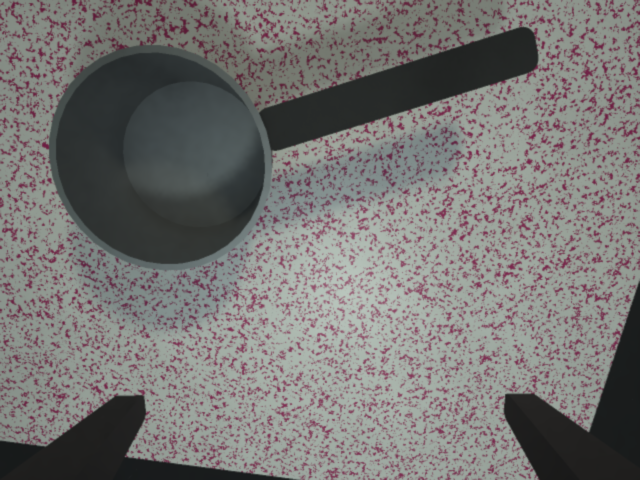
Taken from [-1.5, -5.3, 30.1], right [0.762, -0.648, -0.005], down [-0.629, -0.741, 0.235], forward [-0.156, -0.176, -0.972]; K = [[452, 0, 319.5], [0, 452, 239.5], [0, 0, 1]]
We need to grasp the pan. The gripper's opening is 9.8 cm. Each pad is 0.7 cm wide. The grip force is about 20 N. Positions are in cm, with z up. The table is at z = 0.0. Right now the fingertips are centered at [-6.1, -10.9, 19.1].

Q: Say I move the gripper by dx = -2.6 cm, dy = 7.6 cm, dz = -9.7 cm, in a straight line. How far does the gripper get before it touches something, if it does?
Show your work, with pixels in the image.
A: Path of the gripper's tip: [324, 403] to [174, 200]
Height above the table: 19.1 cm to 9.4 cm
Nothing is in the way.
Answer: All the way

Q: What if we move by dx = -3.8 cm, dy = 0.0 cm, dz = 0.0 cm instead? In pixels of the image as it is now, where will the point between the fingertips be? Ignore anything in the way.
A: [223, 479]

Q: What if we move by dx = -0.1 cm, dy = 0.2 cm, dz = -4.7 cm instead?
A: [317, 327]
